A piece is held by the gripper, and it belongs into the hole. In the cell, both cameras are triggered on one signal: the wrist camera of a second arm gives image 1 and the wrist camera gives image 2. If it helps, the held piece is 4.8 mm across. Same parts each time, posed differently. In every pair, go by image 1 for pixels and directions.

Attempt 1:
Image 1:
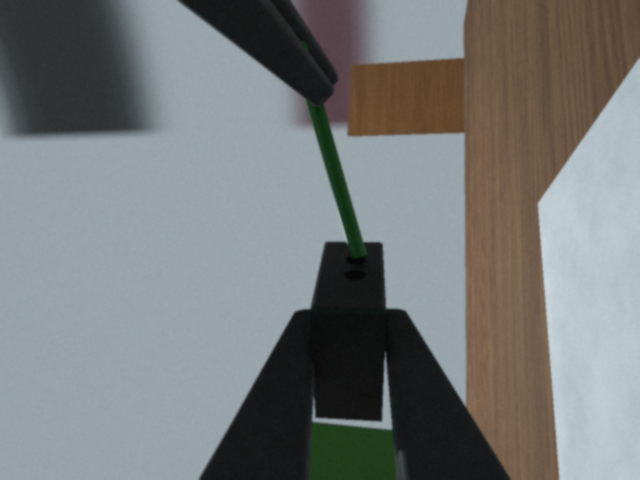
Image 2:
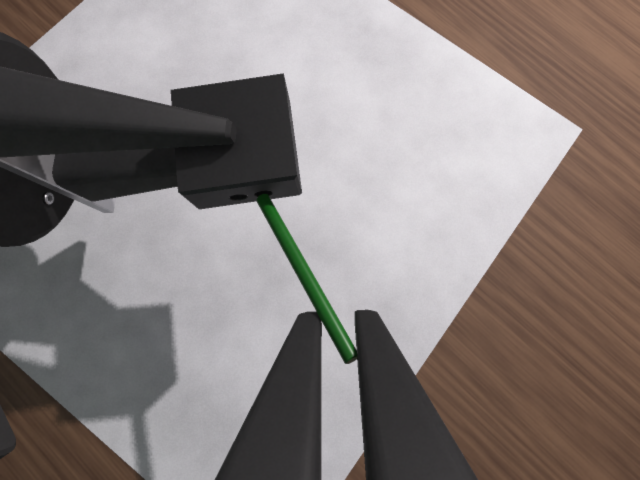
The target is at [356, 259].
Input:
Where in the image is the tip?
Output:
[359, 257]

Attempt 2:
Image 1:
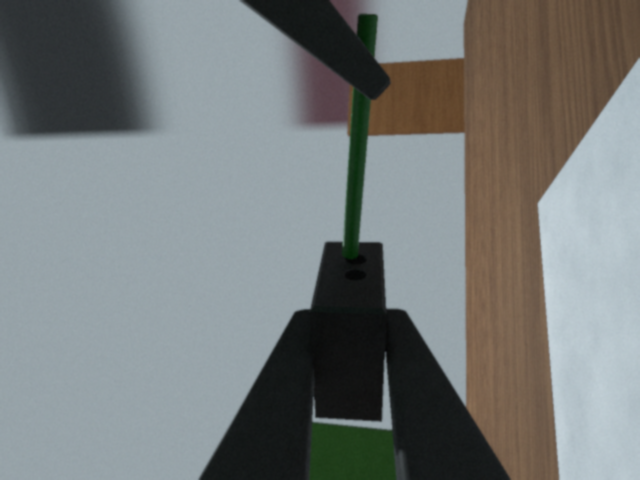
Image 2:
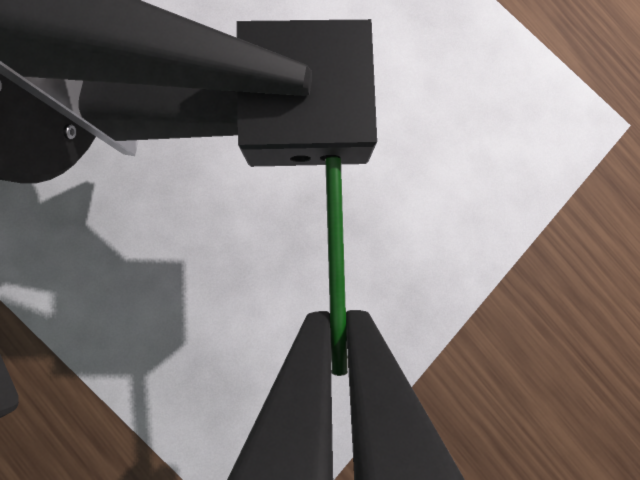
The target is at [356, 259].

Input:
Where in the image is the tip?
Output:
[349, 255]

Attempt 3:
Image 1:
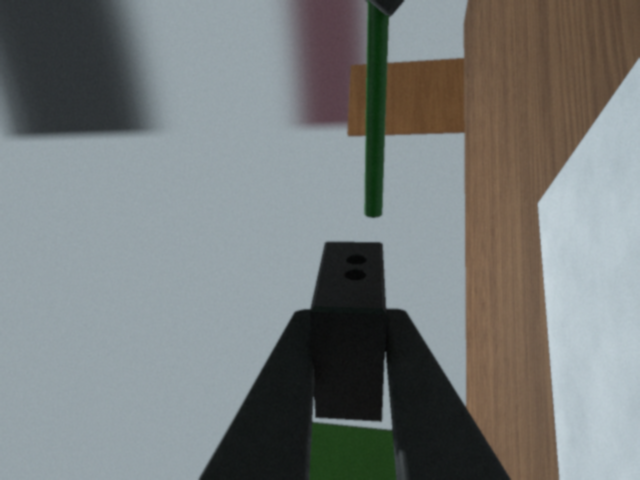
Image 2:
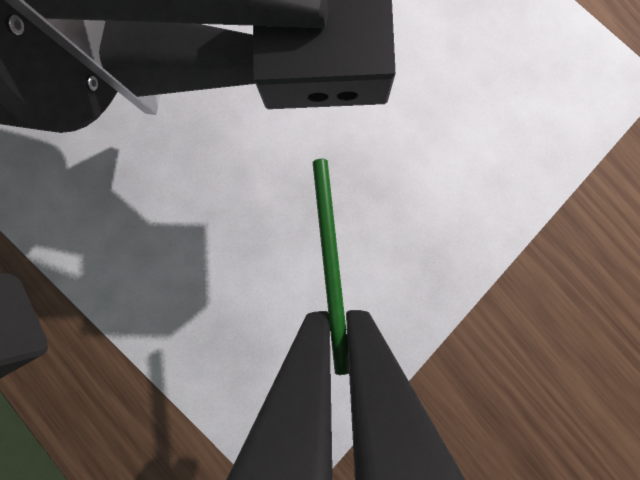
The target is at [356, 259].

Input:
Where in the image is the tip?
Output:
[373, 215]

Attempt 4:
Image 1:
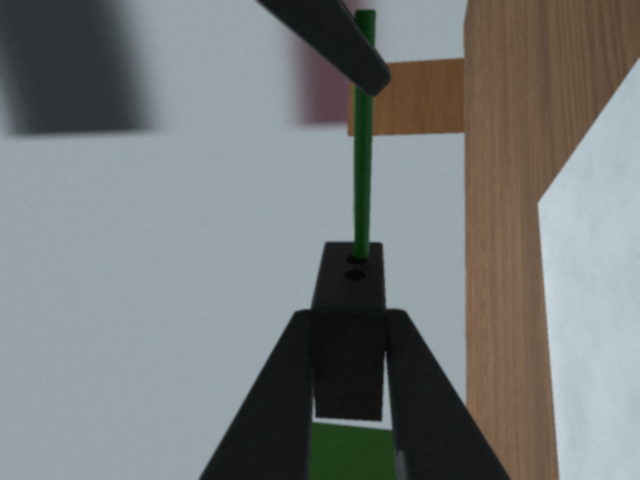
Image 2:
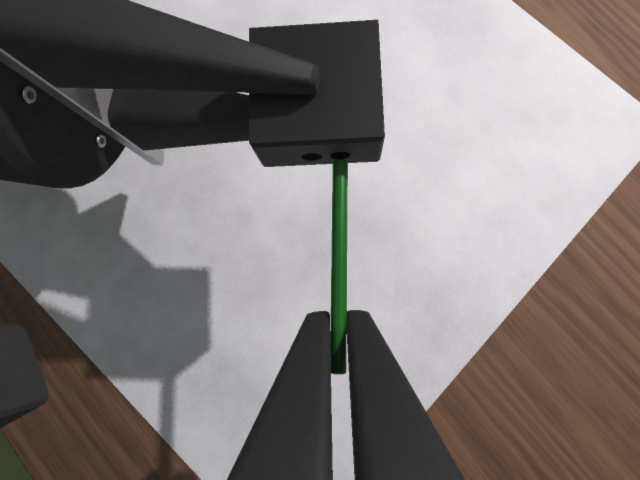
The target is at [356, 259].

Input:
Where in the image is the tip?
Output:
[360, 255]
